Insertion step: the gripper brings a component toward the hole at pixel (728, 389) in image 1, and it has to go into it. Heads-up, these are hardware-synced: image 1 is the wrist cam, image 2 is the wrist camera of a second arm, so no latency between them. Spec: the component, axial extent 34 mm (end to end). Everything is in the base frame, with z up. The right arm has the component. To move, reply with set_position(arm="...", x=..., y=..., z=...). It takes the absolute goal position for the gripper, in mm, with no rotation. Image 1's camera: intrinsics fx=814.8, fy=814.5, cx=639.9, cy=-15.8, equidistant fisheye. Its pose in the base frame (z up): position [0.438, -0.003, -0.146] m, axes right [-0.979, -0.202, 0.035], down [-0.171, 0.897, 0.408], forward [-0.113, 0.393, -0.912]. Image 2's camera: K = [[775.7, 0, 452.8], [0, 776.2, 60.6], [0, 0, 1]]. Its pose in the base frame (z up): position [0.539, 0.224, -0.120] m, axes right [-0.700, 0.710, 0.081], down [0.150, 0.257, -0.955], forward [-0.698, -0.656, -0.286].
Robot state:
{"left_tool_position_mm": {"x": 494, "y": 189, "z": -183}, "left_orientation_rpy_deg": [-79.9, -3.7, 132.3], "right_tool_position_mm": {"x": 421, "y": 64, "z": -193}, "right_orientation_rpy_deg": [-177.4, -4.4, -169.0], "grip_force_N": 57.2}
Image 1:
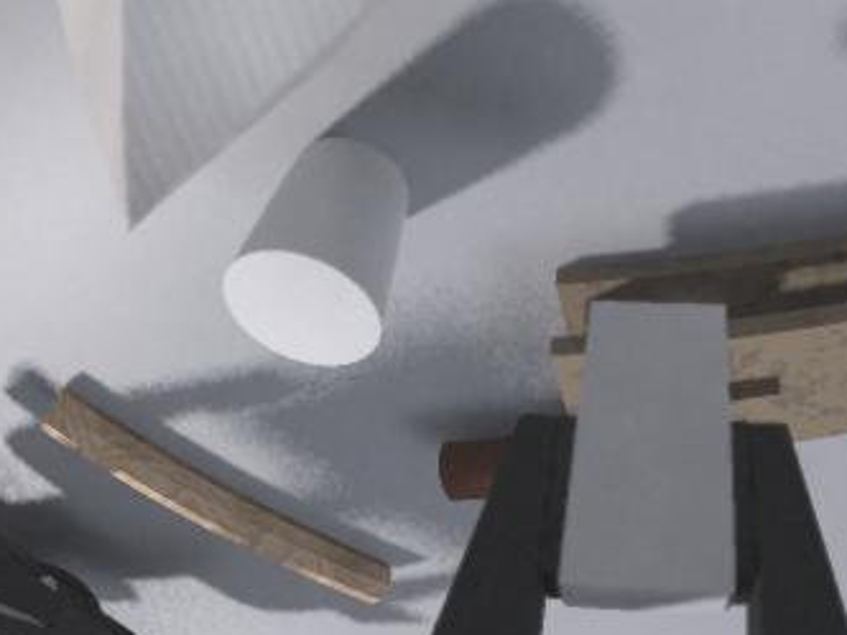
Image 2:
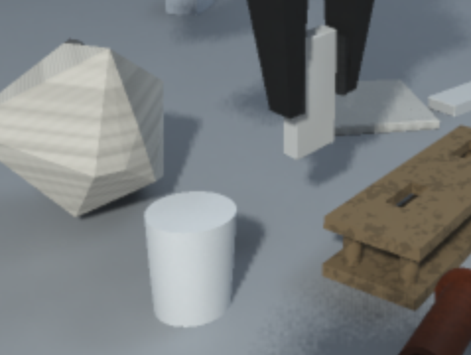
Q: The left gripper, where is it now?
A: {"x": 494, "y": 189, "z": -183}
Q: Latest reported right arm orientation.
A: [-177.4, -4.4, -169.0]
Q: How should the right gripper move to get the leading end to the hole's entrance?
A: set_position(arm="right", x=405, y=88, z=-202)
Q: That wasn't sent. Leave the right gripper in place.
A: set_position(arm="right", x=421, y=64, z=-193)
